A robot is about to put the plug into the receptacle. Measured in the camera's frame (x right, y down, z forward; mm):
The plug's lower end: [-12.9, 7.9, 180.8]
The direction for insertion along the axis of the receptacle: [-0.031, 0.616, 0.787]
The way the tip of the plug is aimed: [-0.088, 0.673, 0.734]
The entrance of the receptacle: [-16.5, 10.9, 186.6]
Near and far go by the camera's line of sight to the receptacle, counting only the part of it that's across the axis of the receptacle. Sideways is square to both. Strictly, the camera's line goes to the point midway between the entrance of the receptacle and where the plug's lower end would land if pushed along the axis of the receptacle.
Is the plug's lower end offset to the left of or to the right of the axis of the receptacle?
right
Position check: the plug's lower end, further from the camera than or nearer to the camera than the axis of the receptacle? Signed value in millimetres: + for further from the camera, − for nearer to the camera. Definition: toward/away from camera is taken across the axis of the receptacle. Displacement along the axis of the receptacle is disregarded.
-1.5
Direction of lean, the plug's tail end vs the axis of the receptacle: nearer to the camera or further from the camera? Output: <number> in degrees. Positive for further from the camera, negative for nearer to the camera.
4
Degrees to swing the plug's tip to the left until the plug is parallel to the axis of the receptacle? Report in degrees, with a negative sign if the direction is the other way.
-4
